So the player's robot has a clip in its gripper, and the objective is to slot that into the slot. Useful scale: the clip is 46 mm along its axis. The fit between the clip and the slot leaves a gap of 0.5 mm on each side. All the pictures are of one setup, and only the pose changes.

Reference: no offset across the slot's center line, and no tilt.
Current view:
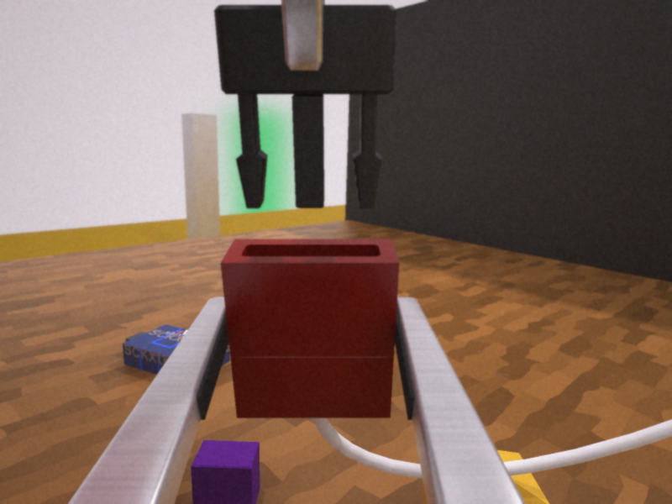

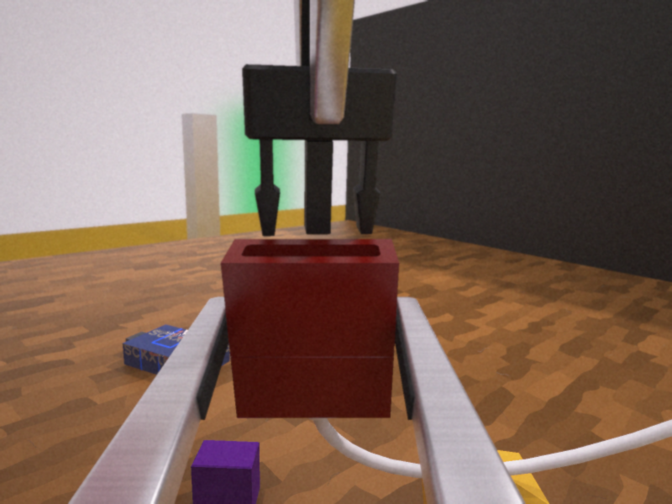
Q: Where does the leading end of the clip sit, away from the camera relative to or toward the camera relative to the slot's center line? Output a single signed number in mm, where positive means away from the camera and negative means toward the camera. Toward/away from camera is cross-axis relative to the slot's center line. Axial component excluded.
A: 14.2
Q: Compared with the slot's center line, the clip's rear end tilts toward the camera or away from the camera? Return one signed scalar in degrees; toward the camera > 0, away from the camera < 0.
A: 0.8

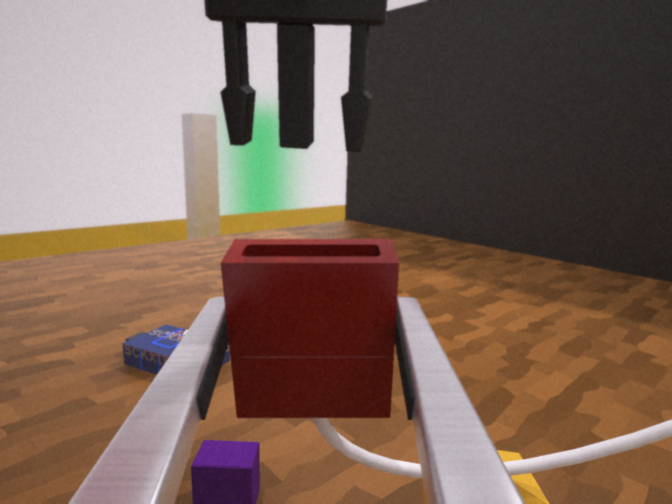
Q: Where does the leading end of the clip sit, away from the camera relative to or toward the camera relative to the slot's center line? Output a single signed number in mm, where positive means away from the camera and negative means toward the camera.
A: 1.0
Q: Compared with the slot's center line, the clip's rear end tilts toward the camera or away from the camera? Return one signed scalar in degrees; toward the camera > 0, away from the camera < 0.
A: 2.6

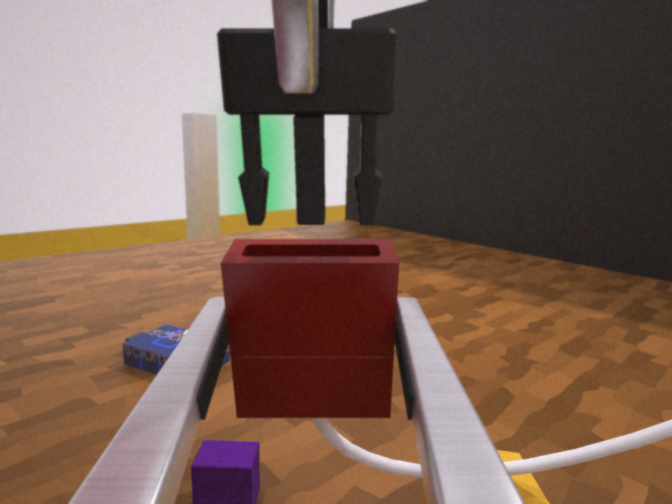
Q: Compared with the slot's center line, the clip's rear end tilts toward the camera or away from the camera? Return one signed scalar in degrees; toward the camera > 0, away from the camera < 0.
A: 0.2

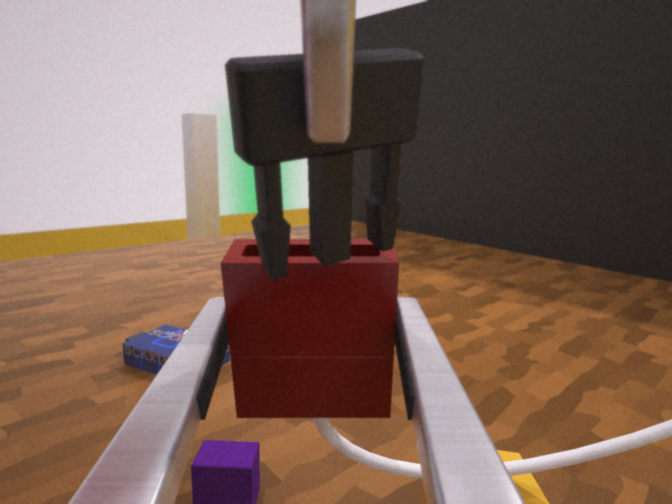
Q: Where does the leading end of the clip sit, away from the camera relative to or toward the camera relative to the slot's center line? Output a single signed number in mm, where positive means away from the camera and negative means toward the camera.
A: -12.3
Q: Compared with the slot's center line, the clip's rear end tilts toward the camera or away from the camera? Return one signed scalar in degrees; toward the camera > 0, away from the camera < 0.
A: 8.5

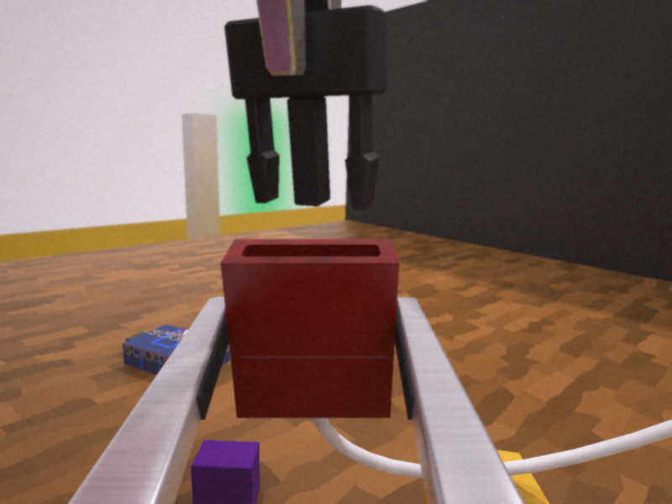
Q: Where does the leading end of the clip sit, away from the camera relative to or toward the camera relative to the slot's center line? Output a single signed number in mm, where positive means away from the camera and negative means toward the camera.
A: 4.9
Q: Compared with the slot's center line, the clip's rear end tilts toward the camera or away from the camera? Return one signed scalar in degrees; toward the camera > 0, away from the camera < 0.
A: -2.3

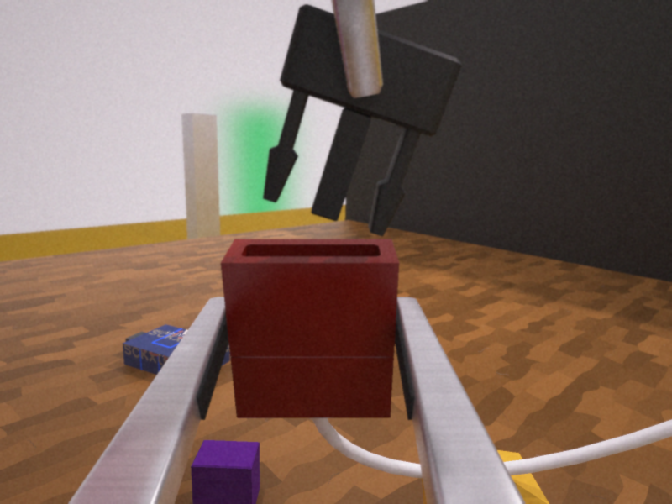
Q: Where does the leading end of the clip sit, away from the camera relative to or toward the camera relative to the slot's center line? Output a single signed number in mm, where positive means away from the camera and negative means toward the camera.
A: -0.2
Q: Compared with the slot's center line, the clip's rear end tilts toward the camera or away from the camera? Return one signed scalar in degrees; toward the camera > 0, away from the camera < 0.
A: -5.1
